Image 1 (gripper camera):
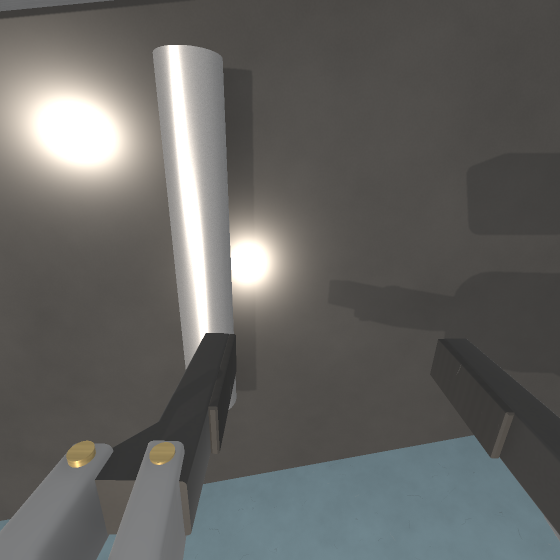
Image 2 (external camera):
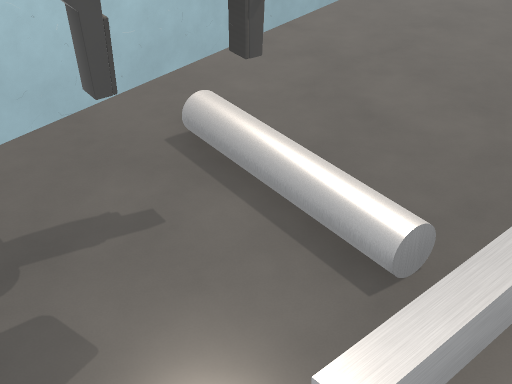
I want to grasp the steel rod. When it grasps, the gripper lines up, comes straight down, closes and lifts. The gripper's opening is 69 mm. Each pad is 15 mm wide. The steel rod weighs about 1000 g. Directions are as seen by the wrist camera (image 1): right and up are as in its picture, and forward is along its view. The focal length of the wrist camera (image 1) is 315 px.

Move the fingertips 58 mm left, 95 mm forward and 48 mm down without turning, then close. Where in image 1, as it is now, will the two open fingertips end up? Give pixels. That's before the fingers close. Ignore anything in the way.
[167, 391] and [273, 393]

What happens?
It swings in the fingers, since they grip too far from its center of mass.

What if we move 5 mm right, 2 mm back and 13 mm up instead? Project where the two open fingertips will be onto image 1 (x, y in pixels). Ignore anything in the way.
[249, 316] and [450, 321]

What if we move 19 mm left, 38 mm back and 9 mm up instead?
[126, 352] and [430, 358]
